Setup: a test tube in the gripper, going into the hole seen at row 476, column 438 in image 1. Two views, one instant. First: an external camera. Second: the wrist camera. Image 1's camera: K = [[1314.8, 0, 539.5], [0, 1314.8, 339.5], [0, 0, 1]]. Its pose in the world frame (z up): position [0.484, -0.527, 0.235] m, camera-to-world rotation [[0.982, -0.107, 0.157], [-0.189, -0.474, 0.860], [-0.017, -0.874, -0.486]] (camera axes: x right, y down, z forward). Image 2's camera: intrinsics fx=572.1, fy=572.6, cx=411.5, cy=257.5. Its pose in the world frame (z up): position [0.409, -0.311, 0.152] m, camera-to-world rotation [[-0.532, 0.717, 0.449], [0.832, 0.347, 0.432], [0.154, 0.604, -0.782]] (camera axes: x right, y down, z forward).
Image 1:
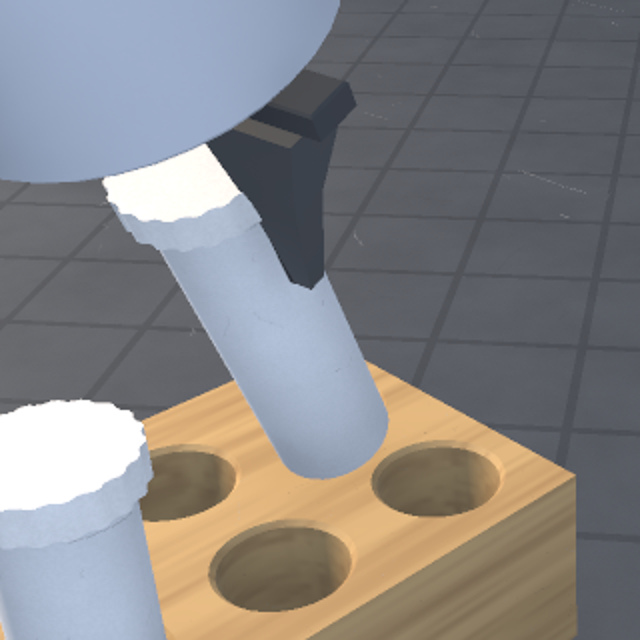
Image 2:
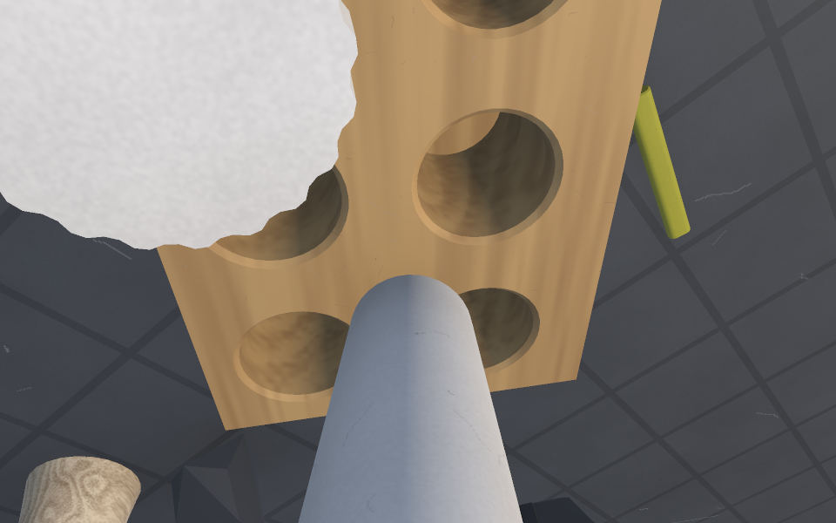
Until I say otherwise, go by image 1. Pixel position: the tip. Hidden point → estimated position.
[333, 433]
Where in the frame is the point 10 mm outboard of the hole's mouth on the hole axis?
[436, 442]
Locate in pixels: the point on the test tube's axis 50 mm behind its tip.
[266, 302]
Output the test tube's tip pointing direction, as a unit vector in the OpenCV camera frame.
[0.18, 0.63, 0.75]
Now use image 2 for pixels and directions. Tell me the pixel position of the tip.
[411, 331]
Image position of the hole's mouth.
[301, 359]
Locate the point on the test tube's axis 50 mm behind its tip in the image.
[410, 463]
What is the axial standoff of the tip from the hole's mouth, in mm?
5.2 mm
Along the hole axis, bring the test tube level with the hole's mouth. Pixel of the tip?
[408, 316]
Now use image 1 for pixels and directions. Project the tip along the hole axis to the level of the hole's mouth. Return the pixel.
[335, 450]
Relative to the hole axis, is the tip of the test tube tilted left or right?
right
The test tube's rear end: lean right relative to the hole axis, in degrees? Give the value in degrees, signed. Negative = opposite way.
-12
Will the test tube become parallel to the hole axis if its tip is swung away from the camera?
no
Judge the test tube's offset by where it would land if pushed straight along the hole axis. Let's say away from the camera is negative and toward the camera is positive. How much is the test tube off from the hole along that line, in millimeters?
-16.0 mm
